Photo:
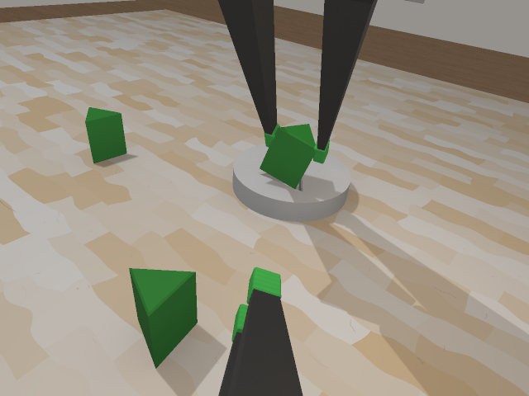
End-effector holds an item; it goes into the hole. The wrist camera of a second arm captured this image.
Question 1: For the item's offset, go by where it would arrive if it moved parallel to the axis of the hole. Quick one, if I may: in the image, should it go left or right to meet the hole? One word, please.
right
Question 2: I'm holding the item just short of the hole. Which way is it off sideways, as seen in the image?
Left.
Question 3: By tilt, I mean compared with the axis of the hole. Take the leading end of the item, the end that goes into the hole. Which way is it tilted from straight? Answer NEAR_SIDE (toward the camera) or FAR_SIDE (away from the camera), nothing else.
FAR_SIDE
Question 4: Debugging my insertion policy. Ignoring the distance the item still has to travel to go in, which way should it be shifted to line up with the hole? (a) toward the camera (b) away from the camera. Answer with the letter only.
b
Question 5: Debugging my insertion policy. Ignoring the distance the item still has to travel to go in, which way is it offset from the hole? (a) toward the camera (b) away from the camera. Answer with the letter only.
a
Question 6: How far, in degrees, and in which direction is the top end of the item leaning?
16° to the right
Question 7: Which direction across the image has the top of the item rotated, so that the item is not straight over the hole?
Right
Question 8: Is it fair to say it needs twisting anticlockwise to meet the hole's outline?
No
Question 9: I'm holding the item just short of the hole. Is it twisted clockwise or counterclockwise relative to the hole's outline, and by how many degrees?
Counterclockwise, 11 degrees.
